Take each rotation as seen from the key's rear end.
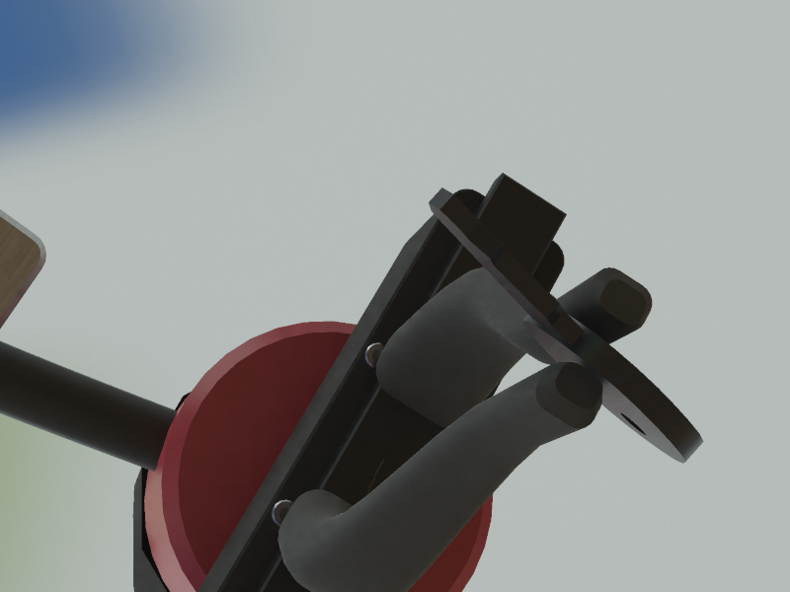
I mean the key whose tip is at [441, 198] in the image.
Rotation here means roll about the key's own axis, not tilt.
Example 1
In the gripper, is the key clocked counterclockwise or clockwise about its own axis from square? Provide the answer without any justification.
Counterclockwise
